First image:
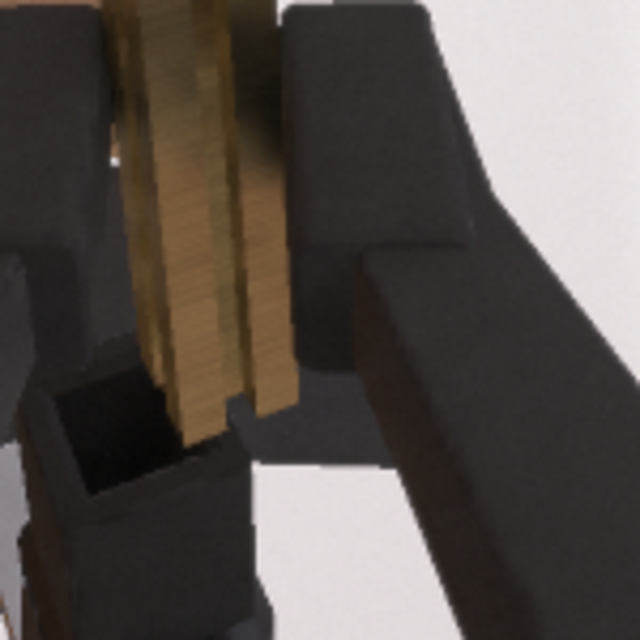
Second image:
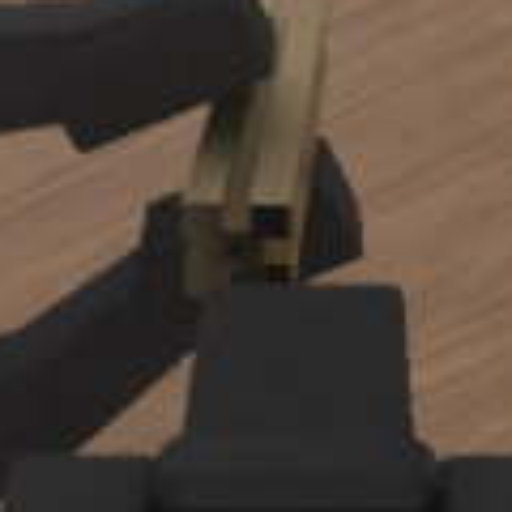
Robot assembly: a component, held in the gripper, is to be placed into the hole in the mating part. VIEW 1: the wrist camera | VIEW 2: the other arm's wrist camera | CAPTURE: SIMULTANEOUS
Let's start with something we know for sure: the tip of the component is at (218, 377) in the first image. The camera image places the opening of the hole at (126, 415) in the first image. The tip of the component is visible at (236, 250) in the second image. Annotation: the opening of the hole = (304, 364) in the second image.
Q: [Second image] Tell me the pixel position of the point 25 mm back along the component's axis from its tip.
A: (263, 132)

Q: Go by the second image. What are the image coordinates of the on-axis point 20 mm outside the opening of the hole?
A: (308, 248)

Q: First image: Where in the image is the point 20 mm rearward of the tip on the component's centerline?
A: (201, 188)

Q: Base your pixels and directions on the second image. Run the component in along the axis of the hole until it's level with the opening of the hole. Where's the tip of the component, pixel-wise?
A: (230, 303)

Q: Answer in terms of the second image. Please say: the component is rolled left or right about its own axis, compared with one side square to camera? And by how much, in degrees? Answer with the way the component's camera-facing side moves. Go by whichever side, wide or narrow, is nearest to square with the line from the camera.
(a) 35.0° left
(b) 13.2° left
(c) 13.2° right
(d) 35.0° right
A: b

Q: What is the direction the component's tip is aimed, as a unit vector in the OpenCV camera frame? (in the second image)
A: [-0.08, 0.46, -0.89]

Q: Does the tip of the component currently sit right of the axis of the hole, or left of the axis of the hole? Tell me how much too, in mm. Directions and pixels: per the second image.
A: 6.9 mm left

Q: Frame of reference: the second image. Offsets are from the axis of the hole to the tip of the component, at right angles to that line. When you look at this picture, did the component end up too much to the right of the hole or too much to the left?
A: left

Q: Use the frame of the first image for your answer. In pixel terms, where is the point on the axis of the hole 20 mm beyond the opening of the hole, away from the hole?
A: (110, 249)

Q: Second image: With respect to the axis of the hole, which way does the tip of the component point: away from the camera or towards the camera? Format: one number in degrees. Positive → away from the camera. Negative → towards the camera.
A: -0.1

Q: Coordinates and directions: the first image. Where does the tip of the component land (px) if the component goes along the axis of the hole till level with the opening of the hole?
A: (222, 448)

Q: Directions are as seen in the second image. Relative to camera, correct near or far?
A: Far

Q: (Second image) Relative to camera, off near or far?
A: Near

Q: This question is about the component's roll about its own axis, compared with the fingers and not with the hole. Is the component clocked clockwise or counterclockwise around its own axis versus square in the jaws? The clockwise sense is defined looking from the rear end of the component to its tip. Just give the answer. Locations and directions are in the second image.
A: counterclockwise

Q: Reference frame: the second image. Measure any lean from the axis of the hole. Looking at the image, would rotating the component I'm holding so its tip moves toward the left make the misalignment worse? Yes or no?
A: Yes

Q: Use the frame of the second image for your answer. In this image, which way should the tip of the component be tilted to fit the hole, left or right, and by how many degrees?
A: Right, 3.0 degrees

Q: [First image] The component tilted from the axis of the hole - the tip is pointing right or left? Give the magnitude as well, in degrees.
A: 1.2° right

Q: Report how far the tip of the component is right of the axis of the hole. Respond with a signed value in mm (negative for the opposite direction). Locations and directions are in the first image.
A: 8.0
